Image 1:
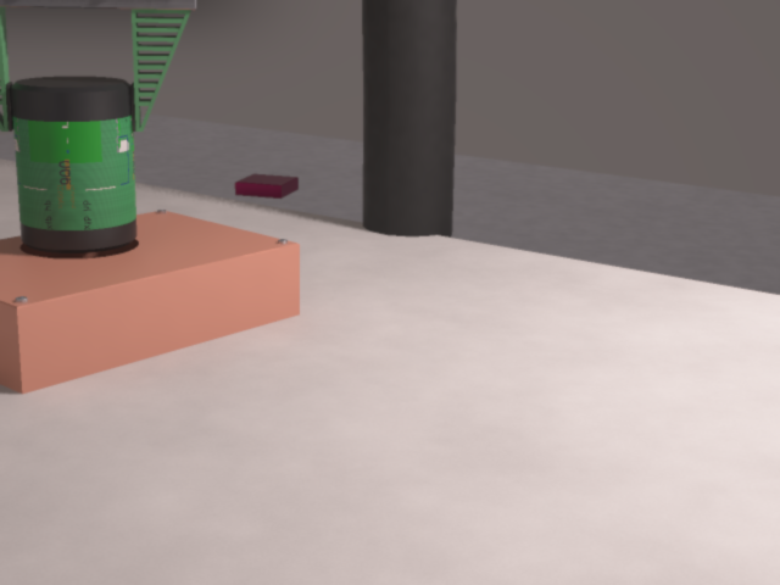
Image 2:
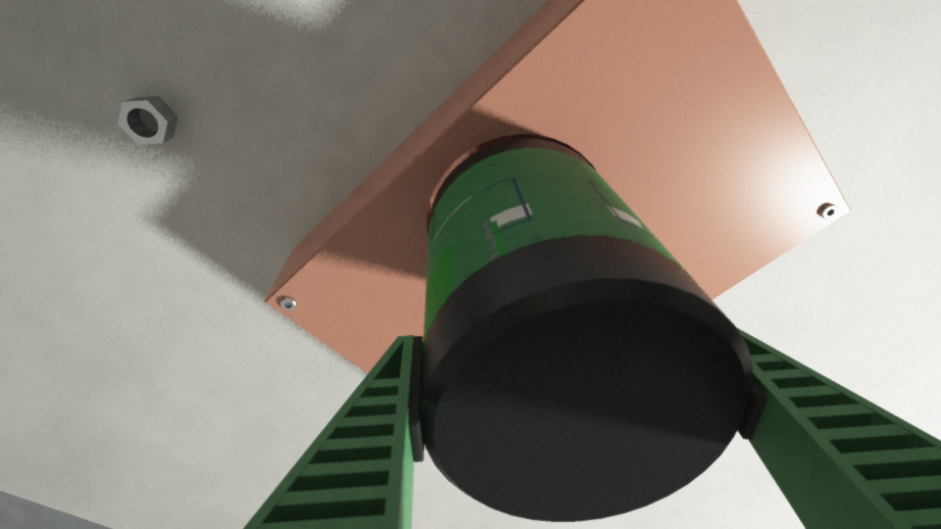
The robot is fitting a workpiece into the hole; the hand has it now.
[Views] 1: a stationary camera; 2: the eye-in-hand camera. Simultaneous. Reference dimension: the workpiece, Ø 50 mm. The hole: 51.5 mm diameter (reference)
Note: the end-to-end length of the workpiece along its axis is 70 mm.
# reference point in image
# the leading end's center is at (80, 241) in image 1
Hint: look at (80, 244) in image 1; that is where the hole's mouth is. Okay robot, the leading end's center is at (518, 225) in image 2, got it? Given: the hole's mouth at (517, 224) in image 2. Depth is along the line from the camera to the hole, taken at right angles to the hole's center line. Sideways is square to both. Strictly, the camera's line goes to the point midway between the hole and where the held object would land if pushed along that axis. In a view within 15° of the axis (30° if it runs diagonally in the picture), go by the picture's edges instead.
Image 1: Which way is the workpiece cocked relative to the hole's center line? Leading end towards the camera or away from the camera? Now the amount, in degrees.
0°
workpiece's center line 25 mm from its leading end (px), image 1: (77, 185)
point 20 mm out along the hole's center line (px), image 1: (77, 200)
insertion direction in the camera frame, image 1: [-0.02, 0.96, 0.27]
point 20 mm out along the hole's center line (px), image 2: (529, 259)
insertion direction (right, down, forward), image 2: [-0.05, -0.48, 0.87]
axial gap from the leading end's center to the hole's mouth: 1.5 mm
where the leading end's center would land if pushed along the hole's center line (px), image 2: (517, 222)
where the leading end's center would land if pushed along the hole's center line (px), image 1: (80, 244)
